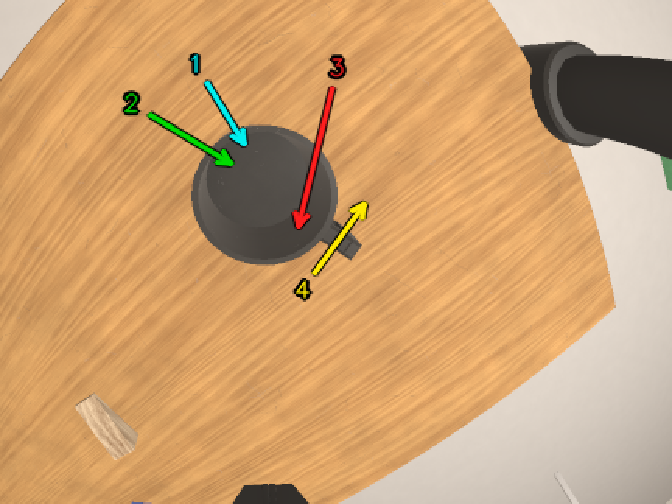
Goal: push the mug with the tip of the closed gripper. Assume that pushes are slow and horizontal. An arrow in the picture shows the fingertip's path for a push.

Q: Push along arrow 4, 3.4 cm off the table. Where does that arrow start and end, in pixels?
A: From [314, 273] to [364, 204]

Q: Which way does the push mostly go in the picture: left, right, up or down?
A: up

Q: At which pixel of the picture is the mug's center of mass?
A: [268, 190]

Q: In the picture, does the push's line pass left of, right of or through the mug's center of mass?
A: Right of it

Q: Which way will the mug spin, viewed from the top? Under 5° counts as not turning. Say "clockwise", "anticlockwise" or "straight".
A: anticlockwise
